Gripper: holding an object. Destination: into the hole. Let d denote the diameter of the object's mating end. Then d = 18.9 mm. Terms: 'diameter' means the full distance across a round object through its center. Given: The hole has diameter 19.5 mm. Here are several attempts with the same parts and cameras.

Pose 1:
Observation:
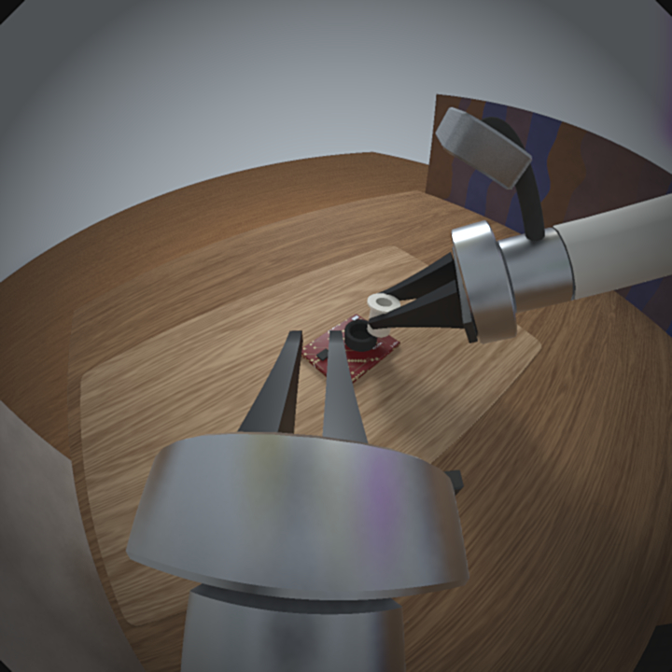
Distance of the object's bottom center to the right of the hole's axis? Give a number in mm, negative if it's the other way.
14

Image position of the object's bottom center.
(378, 329)

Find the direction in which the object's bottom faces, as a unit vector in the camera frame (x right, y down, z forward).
[-0.07, 0.76, 0.65]

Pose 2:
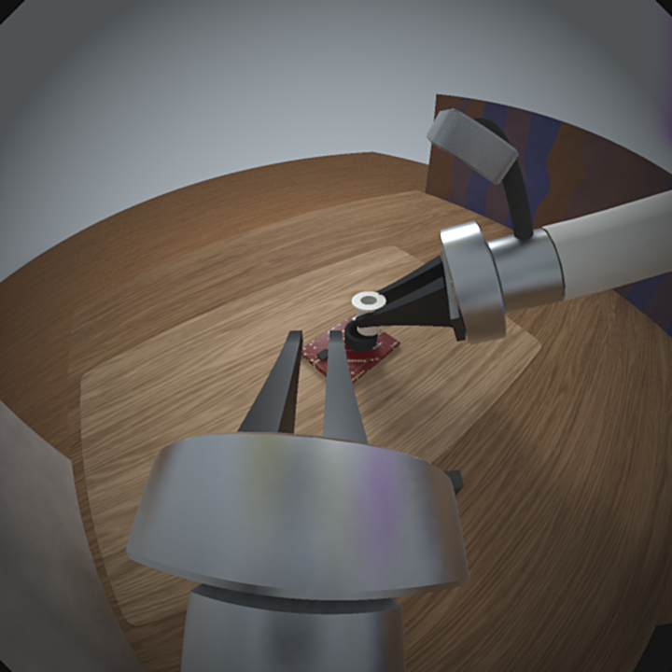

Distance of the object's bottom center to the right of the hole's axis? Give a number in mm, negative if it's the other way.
6

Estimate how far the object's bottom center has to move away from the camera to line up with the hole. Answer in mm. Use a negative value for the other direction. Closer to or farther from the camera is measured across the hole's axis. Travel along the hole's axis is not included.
0

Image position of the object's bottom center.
(368, 328)

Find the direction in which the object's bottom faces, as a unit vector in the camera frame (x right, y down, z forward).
[0.07, 0.75, 0.65]

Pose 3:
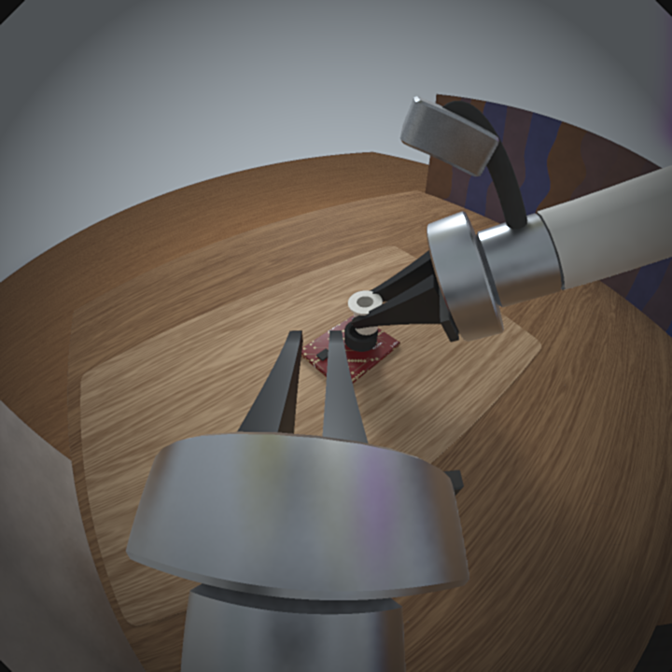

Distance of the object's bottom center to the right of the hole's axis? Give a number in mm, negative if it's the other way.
4

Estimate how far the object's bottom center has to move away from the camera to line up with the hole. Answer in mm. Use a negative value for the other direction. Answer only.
-2

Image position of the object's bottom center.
(366, 326)

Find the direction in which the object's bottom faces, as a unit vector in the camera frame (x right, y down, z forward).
[0.11, 0.64, 0.76]

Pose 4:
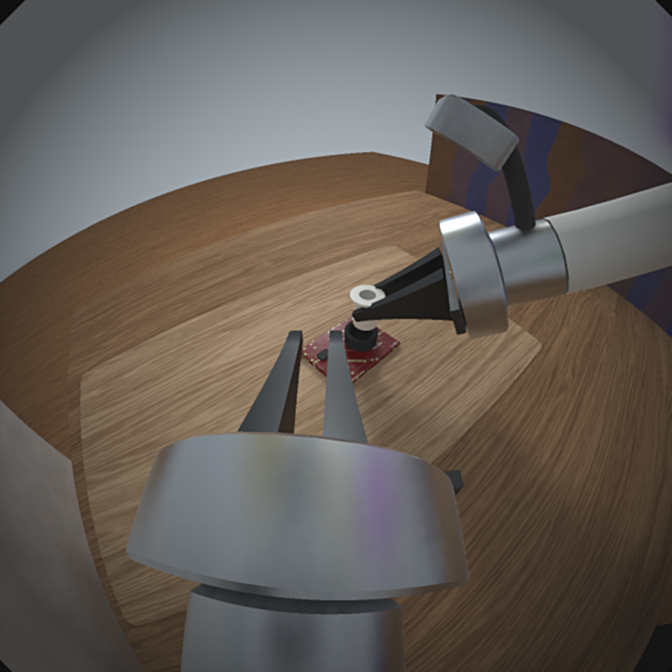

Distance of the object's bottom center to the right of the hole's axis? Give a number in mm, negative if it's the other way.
2

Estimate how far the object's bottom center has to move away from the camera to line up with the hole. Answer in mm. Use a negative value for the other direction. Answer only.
1

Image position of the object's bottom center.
(365, 322)

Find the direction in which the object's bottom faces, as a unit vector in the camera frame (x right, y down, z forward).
[-0.01, 0.70, 0.71]

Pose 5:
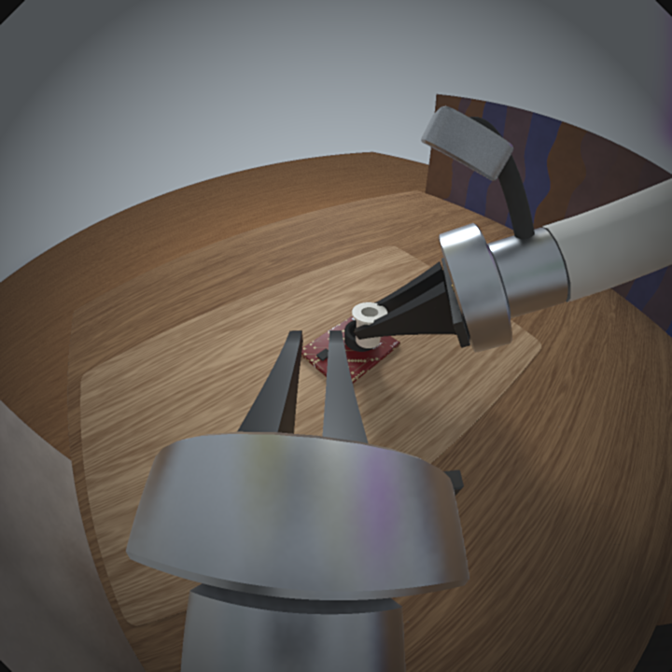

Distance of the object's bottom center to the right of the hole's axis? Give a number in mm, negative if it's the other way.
6

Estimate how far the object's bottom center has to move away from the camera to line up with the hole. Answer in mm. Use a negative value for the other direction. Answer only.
12

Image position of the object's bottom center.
(368, 340)

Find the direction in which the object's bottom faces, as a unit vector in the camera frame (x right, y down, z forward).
[0.01, 0.76, 0.65]

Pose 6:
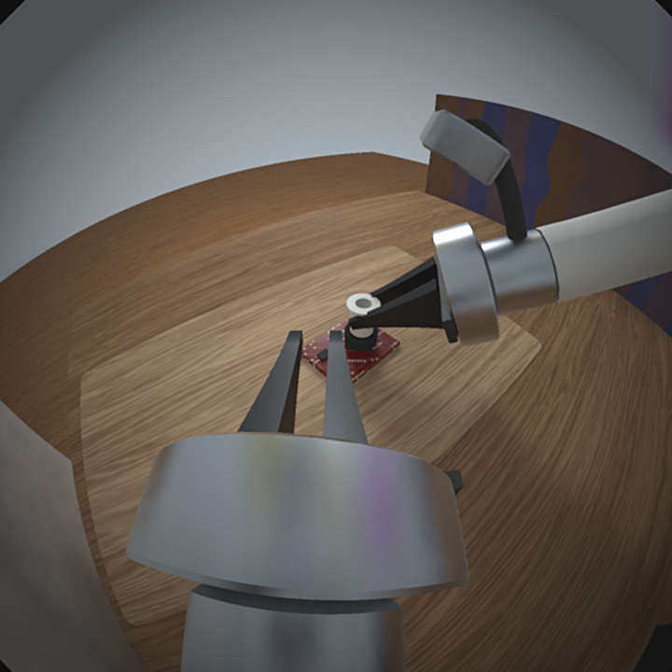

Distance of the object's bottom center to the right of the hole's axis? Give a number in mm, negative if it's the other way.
0

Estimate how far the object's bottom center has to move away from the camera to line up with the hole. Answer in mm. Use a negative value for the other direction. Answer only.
0

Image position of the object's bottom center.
(361, 329)

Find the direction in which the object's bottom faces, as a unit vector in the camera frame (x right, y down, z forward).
[-0.01, 0.70, 0.71]

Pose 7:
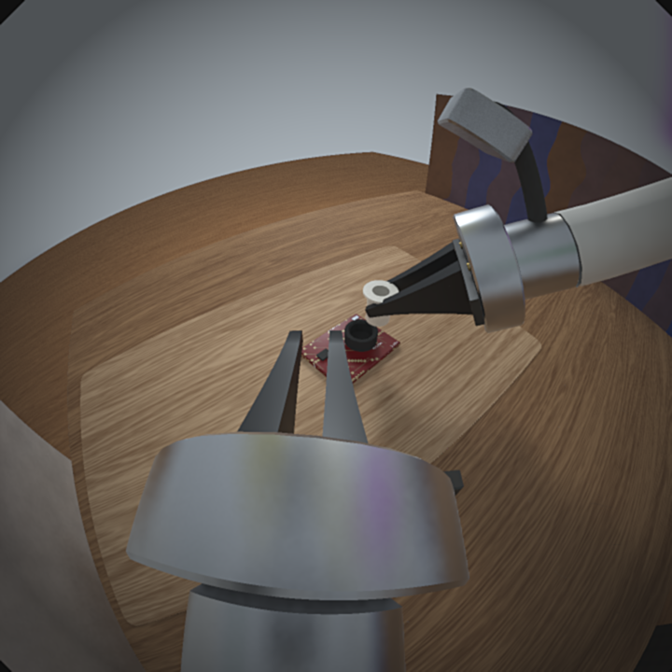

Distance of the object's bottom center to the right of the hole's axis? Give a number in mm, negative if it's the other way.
12

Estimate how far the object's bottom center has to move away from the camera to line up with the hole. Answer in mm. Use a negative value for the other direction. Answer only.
1

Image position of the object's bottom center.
(377, 317)

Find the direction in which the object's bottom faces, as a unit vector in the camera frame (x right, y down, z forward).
[0.00, 0.67, 0.75]

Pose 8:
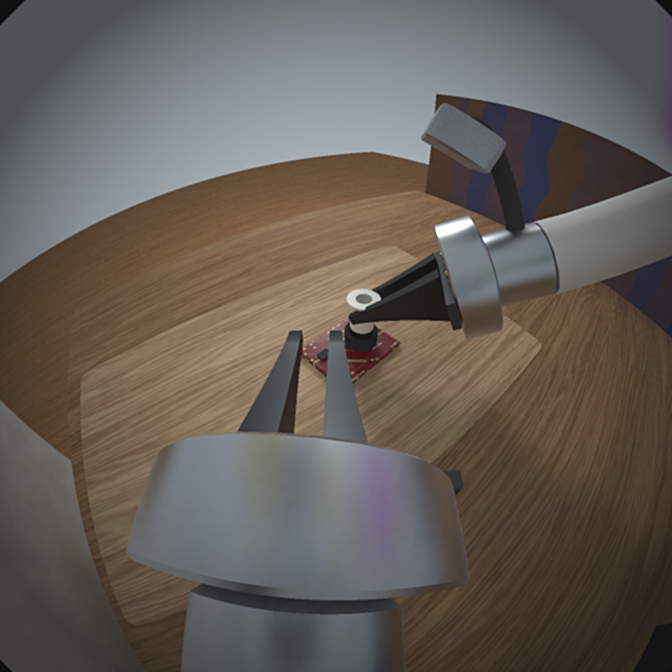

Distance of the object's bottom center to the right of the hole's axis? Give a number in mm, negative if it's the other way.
0

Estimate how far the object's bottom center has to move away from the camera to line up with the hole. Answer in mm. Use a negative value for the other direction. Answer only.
0

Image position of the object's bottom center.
(361, 325)

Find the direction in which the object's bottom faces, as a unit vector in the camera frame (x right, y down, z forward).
[-0.01, 0.70, 0.71]
